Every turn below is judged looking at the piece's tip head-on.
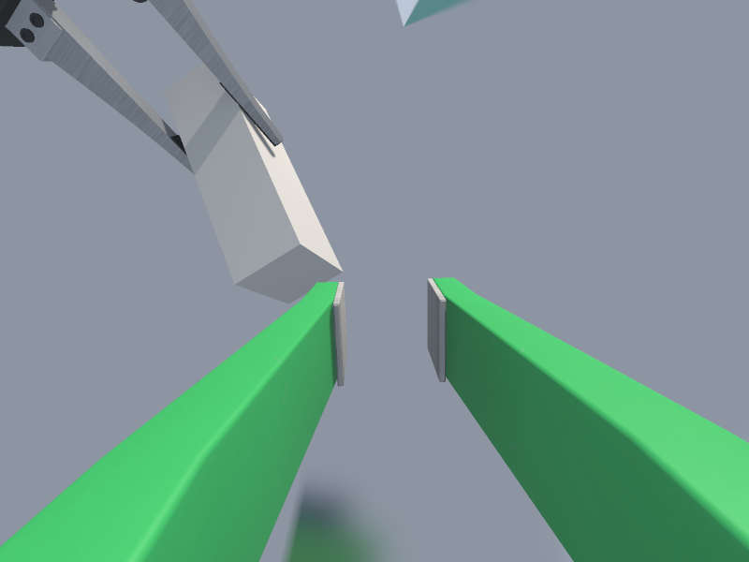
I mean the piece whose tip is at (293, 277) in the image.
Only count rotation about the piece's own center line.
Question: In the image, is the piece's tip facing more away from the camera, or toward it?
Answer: toward
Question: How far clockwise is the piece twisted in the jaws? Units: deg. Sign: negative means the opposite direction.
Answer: 13
